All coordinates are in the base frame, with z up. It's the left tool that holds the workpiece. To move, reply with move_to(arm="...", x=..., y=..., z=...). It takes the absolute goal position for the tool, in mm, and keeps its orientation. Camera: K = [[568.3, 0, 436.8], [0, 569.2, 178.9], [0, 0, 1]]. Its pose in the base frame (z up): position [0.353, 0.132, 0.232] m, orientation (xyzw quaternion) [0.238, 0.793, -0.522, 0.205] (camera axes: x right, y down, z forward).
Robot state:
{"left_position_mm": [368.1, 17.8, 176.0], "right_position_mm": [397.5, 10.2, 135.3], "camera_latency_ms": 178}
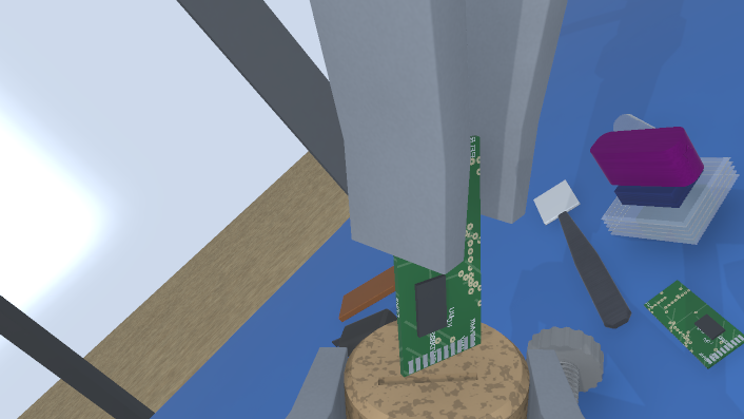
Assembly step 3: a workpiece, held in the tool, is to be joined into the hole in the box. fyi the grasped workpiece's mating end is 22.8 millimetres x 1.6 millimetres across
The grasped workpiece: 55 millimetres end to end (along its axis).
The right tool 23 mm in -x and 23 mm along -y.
move_to(arm="right", x=374.5, y=-12.8, z=135.3)

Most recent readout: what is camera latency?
178 ms
